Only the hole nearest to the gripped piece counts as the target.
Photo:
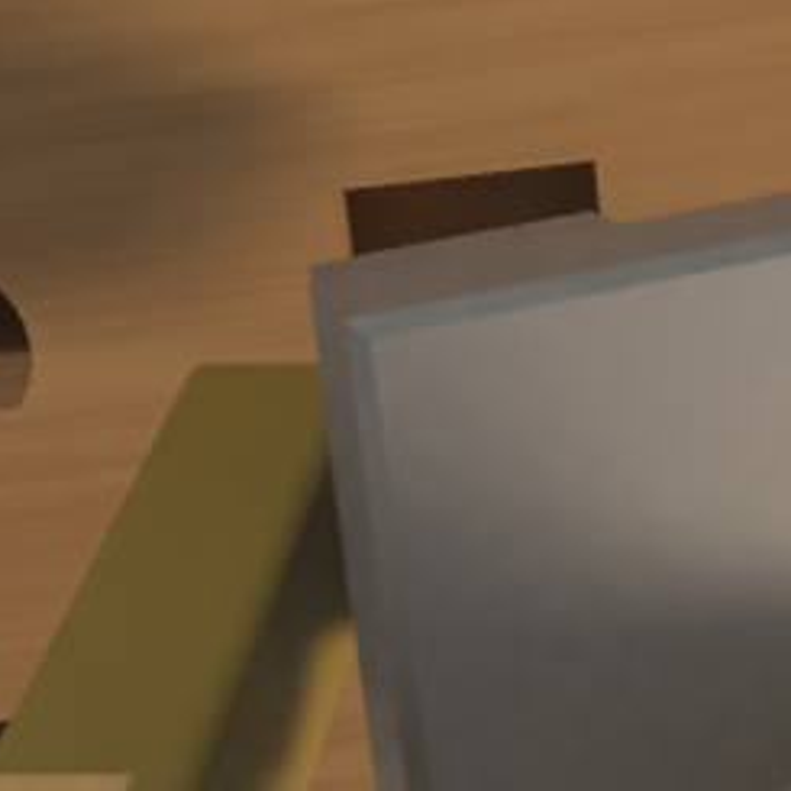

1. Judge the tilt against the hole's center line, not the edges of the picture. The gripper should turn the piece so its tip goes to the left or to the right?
So the tip goes to the right.

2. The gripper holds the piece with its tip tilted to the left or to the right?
The tip is tilted to the left.

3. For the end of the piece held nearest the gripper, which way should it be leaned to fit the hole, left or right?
left

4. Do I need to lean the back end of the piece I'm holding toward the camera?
No.

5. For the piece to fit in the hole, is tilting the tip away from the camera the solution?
No

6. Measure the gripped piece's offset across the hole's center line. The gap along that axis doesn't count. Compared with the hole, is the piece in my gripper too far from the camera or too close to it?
It's too close to the camera.

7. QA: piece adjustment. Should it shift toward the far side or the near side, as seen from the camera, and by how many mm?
Far side, 4 mm
